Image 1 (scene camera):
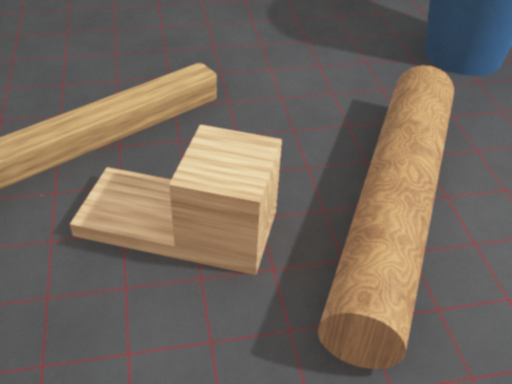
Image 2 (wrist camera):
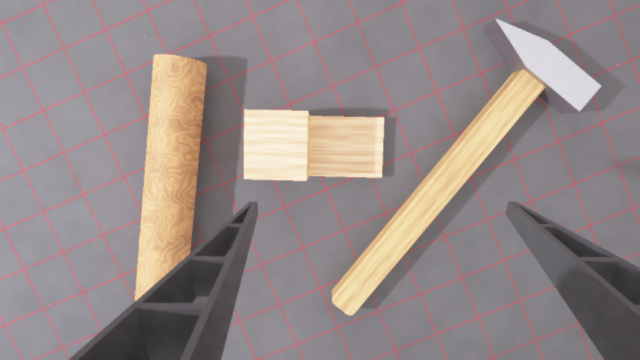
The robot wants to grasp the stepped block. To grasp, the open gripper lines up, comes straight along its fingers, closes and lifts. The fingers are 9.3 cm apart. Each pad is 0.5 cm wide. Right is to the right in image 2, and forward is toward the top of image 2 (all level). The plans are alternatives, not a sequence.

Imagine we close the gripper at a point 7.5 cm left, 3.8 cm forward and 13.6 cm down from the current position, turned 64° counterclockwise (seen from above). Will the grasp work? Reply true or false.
false

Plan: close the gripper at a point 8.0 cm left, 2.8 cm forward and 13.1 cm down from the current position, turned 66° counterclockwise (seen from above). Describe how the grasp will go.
It slips out as the fingers close.

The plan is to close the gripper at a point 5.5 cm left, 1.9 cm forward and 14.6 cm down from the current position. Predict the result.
It's held firmly, and lifts cleanly.

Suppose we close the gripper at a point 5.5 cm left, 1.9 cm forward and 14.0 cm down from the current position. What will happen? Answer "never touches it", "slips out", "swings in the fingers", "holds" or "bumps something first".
holds

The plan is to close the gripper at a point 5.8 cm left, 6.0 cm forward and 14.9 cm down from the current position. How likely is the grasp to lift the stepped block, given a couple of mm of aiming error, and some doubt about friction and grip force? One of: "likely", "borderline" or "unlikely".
borderline

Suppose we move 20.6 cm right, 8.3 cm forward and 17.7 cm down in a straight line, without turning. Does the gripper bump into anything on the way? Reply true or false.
true

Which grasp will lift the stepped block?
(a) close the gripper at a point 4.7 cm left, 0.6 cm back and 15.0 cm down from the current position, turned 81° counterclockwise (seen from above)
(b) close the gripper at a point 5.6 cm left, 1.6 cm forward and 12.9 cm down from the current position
(b)

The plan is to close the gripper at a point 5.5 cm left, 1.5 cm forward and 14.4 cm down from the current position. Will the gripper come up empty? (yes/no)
no

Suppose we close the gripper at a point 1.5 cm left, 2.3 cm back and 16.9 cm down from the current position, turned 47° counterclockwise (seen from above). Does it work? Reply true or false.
false

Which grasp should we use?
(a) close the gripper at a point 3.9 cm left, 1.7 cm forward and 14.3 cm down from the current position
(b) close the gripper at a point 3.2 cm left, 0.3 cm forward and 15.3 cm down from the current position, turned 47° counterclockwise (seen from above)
(a)
